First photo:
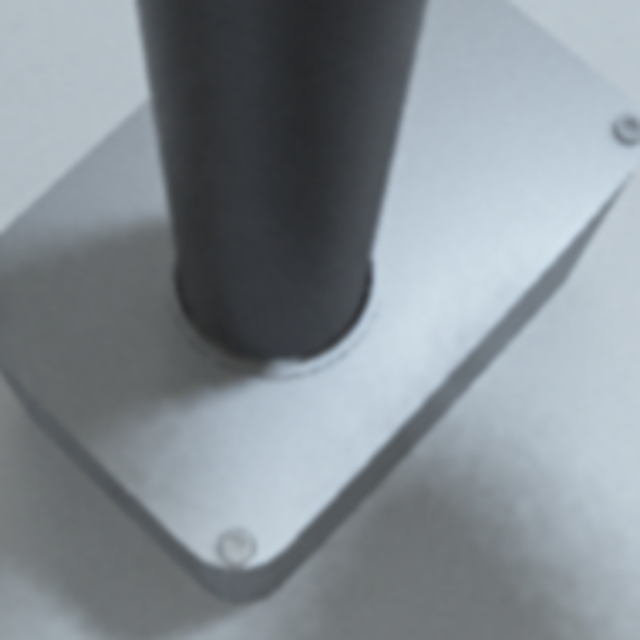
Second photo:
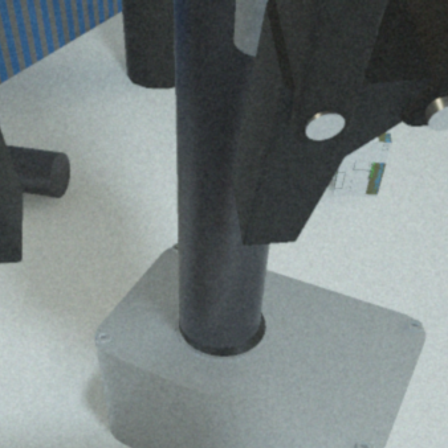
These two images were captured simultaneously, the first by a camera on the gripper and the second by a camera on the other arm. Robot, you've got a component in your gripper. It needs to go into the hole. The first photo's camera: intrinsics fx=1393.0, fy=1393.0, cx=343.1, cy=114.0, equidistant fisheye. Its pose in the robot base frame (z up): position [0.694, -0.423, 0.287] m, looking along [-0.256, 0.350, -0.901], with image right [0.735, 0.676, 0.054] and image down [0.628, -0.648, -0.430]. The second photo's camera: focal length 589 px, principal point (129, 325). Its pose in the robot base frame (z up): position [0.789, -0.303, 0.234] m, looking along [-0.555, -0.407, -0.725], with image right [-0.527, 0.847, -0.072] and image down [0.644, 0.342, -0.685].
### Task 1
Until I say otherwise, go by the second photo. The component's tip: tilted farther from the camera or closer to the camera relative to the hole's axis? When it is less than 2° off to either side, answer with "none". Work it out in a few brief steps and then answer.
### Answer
If it were straight, the component would be seen about 44° from end-on
It's seen about 44° from end-on
Its tail end leans 44 - 44 = 0°
Final answer: none
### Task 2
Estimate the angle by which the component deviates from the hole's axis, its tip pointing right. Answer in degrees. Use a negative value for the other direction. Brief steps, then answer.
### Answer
Tip at (219, 317)
50 mm back along its center line: (225, 211)
If it were straight, that would be at (225, 211)
The difference has a component of 0.0 px right
At about 3.12 px/mm, that's 0.0 / 3.12 = 0.0 mm
Its tail end leans asin(0.0 / 50) = 0° that way
Final answer: 0
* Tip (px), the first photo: (273, 271)
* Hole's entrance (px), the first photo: (273, 271)
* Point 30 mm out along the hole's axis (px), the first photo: (275, 204)
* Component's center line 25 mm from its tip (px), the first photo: (274, 216)
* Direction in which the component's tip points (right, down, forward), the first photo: [-0.06, 0.43, 0.90]
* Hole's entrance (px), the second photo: (222, 323)
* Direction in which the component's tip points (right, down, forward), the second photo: [0.07, 0.68, 0.73]
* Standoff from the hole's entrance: 3.5 mm
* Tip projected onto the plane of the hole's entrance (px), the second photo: (218, 324)
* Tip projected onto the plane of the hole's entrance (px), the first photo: (272, 278)
